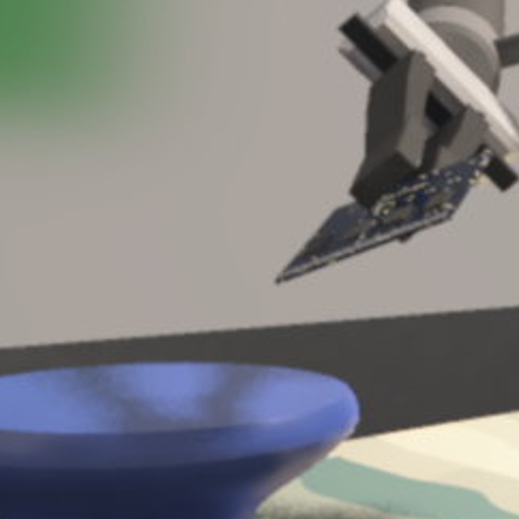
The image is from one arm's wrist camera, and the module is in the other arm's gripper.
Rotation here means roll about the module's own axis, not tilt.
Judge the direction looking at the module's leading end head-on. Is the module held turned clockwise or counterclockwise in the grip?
Clockwise
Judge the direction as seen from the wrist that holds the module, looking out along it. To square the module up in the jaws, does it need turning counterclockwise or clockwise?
Clockwise
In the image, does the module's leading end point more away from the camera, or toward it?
Toward
